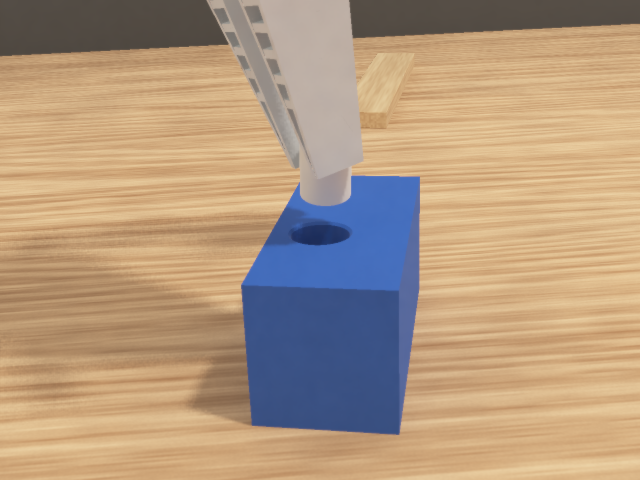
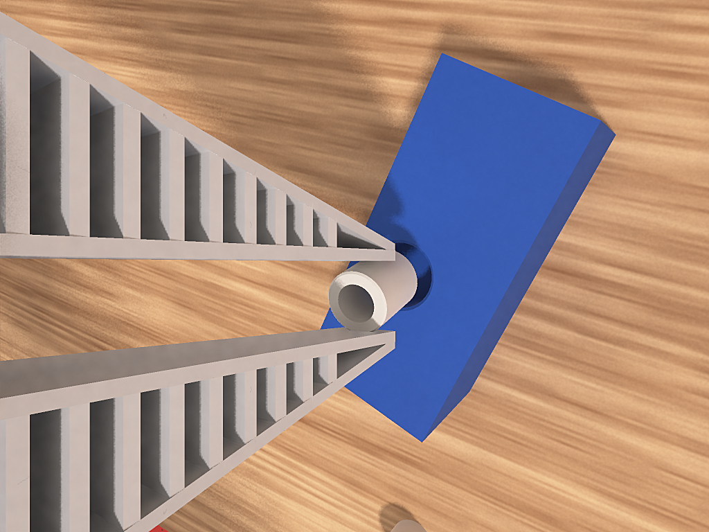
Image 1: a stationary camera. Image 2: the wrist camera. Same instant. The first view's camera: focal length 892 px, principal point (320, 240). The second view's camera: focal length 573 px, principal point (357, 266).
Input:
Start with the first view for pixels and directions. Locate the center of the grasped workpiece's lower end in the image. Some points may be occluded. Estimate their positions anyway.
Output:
(325, 193)
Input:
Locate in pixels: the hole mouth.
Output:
(320, 232)
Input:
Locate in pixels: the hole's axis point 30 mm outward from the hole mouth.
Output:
(316, 130)
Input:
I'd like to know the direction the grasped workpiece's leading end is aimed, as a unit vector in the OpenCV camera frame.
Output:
[0.00, 0.84, 0.54]
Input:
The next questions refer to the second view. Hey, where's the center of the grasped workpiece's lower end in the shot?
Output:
(389, 278)
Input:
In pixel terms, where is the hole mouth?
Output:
(399, 275)
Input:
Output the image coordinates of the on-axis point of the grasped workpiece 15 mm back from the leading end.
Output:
(359, 301)
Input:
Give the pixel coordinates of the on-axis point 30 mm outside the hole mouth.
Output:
(342, 296)
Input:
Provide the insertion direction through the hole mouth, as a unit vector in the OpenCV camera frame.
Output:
[0.47, -0.13, 0.87]
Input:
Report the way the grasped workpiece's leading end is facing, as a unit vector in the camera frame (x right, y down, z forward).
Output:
[0.48, -0.31, 0.82]
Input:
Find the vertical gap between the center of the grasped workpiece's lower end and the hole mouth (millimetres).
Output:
11 mm
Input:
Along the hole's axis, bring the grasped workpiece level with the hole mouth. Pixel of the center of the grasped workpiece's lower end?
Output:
(408, 271)
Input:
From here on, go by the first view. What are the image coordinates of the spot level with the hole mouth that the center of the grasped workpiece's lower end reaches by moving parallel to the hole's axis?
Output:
(326, 230)
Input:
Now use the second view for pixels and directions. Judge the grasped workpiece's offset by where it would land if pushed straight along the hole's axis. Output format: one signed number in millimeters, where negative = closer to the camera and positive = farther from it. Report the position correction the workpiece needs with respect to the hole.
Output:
3
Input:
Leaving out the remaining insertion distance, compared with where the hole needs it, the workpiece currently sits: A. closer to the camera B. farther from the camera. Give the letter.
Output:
A
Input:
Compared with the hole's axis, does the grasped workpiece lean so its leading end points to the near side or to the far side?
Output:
near side
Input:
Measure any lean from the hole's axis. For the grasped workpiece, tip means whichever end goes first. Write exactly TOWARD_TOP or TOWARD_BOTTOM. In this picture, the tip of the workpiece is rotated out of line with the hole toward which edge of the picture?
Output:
TOWARD_TOP
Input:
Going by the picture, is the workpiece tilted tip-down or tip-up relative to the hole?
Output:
tip-up
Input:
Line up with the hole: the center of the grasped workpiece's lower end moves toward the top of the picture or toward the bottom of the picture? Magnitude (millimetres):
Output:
0 mm
